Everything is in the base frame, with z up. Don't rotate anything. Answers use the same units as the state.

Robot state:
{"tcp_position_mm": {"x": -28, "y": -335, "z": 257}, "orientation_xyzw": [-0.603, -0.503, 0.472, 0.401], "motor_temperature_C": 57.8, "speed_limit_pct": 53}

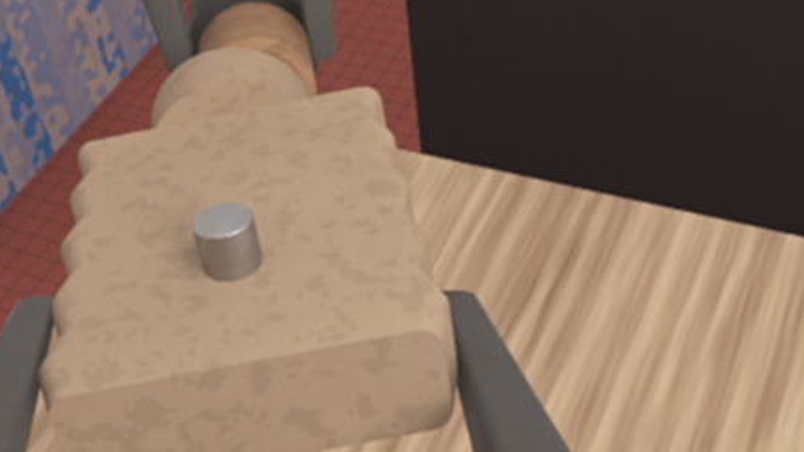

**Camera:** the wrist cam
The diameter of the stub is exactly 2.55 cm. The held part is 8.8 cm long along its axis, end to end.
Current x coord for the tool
-28 mm
